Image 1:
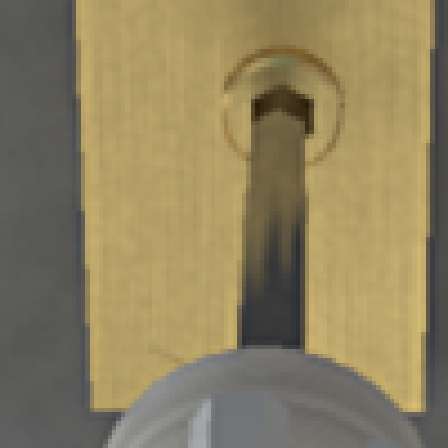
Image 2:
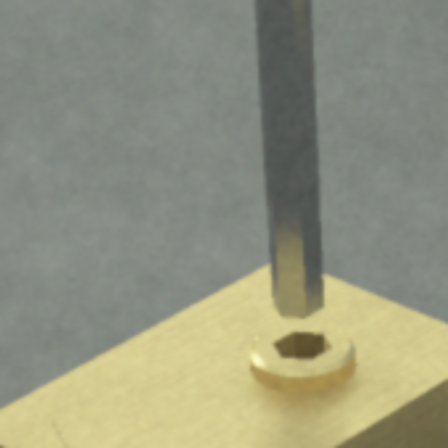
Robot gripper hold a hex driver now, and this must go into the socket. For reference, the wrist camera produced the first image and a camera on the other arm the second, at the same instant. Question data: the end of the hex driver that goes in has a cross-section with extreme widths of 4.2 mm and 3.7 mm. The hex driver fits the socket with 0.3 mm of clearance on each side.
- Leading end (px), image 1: [278, 137]
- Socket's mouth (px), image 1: [282, 117]
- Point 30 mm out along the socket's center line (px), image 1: [275, 318]
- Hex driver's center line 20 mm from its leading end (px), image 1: [273, 269]
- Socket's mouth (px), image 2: [302, 345]
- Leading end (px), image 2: [298, 307]
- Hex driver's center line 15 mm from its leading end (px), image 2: [289, 133]
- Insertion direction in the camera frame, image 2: [0.05, 0.83, 0.56]
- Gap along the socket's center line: 3.3 mm
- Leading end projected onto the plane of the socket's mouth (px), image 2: [300, 344]
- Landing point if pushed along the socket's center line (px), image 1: [278, 116]
